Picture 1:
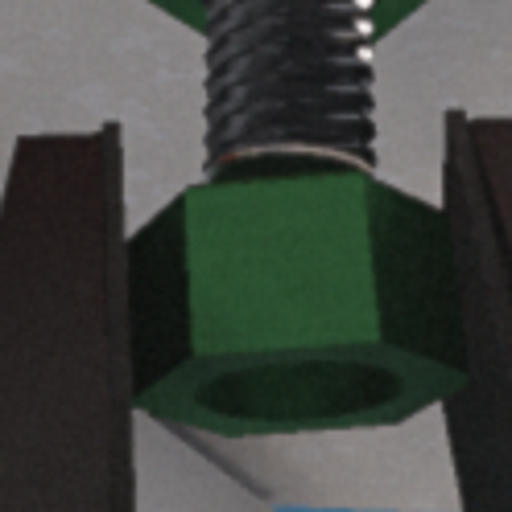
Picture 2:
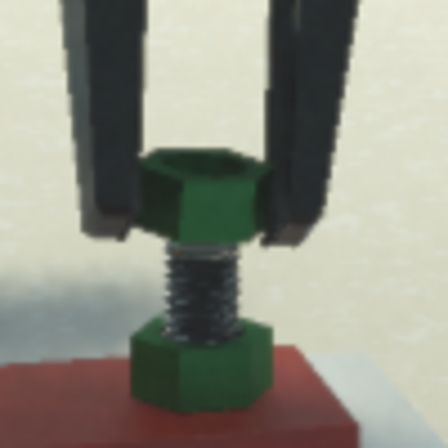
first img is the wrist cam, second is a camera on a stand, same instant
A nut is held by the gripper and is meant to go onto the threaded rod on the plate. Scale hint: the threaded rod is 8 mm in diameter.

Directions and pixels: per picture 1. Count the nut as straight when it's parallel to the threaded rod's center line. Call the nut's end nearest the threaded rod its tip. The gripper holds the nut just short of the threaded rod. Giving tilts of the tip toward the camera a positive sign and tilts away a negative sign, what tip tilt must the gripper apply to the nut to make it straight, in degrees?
-2°
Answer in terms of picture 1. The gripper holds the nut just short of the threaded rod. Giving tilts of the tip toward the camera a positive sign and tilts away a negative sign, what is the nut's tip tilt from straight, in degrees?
+2°
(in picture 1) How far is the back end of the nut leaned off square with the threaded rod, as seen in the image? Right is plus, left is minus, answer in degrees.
4°
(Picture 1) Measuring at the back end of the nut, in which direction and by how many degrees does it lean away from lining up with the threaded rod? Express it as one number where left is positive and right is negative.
-4°
